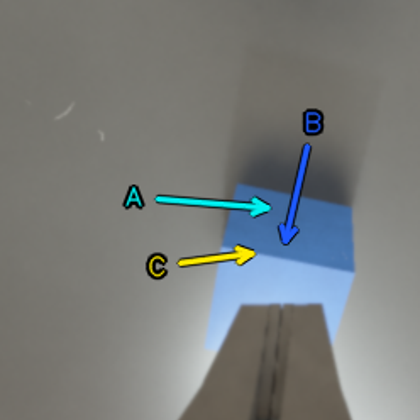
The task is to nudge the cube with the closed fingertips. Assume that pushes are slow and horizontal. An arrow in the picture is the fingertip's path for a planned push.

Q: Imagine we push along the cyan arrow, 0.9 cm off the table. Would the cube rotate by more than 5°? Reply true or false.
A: true
